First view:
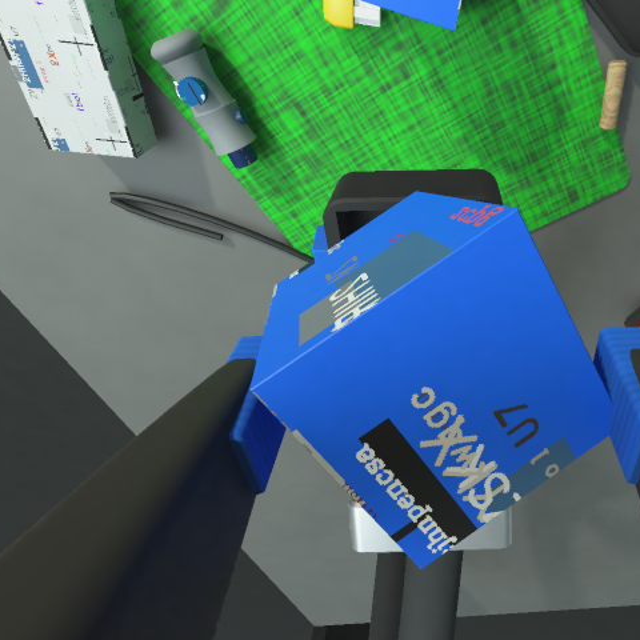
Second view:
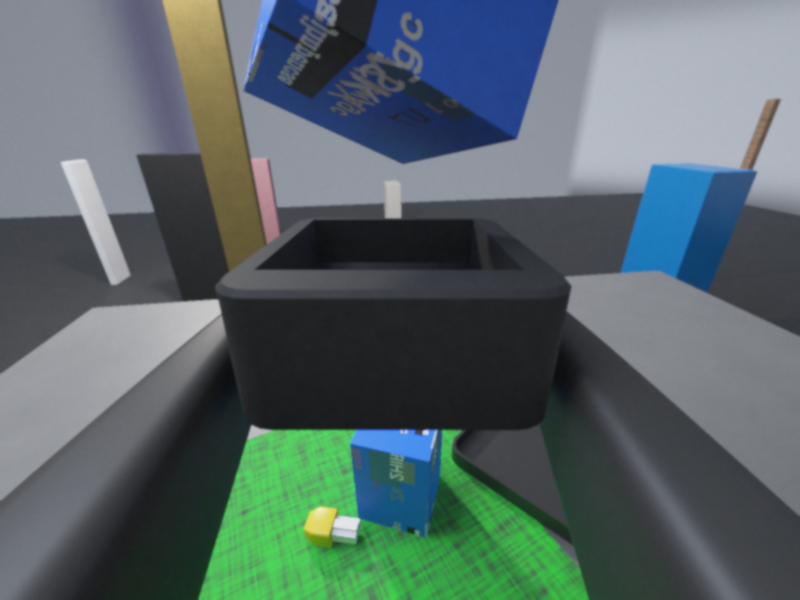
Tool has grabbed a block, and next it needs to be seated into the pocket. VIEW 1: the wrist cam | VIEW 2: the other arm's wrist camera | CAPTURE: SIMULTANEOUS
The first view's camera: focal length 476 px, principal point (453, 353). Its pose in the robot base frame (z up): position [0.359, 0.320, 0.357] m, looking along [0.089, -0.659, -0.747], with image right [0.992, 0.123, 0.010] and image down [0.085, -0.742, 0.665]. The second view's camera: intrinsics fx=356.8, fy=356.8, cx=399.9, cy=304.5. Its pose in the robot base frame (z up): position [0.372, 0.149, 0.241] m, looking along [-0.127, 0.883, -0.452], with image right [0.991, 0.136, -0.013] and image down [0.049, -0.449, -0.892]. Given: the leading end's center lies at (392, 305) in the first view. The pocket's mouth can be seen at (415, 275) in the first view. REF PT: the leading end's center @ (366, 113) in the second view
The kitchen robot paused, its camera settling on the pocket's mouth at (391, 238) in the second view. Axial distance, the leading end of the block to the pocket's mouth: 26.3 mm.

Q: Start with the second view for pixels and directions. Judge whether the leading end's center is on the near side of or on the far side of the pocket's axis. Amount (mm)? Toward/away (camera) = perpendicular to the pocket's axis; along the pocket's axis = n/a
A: 5.6 mm to the far side

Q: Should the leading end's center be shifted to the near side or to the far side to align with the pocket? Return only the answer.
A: near side

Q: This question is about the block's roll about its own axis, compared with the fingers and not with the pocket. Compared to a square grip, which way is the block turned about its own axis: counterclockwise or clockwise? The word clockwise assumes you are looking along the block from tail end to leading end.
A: counterclockwise

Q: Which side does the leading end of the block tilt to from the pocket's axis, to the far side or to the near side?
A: near side

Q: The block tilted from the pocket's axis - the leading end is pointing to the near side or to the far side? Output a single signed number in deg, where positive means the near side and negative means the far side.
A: 17

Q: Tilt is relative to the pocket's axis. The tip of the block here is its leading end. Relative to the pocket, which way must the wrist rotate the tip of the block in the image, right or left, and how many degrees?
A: Right, 17 degrees

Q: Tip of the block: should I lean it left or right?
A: Right.

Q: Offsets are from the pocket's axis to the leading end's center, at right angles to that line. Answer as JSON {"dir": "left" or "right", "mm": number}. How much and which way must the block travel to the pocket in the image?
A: {"dir": "right", "mm": 5.1}

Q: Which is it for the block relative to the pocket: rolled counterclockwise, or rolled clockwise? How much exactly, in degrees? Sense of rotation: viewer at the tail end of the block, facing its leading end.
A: 27 degrees counterclockwise
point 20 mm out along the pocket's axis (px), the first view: (413, 307)
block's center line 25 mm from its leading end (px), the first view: (409, 330)
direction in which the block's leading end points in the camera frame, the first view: [-0.29, -0.34, 0.90]
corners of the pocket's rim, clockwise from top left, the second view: (253, 270), (313, 219), (473, 219), (524, 270)
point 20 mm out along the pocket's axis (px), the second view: (390, 144)
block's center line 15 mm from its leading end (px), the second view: (384, 42)
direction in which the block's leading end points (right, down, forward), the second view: [-0.27, 0.96, 0.11]
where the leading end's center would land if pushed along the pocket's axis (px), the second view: (370, 233)
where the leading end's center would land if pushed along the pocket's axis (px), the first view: (398, 262)

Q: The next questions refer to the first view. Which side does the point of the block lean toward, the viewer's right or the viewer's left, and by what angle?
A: The viewer's left, 12°

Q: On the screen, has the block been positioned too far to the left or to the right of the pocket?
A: It has been positioned too far to the left.

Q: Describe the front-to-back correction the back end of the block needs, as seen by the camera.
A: Leaning away from the camera
